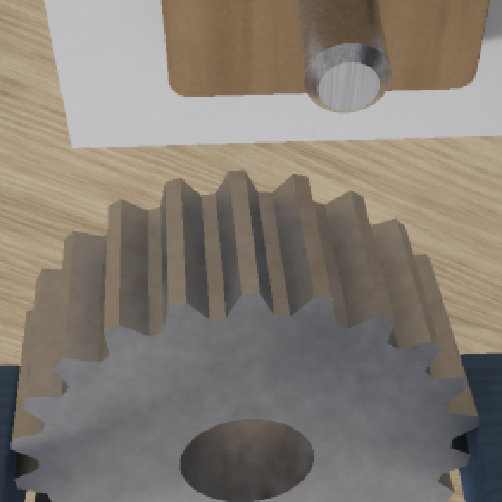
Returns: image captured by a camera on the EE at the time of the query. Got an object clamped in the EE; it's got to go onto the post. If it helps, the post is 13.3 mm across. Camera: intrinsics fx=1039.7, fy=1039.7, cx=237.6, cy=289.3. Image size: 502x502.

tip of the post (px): x=348, y=87
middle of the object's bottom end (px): x=235, y=337
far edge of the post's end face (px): x=349, y=111
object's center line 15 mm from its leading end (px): x=244, y=437
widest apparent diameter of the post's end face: 62 px
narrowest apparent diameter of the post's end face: 48 px
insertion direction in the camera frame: [-0.02, -0.76, 0.65]
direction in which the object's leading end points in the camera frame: [-0.07, -0.68, 0.73]
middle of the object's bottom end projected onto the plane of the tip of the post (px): x=229, y=71
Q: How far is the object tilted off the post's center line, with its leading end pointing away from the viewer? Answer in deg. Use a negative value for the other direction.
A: +6
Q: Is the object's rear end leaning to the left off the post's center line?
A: no
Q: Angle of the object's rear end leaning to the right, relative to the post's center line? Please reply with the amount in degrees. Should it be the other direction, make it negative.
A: +3
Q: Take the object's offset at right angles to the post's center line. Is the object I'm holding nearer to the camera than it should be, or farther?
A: It's nearer than it should be.
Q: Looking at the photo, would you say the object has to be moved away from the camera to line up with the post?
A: Yes
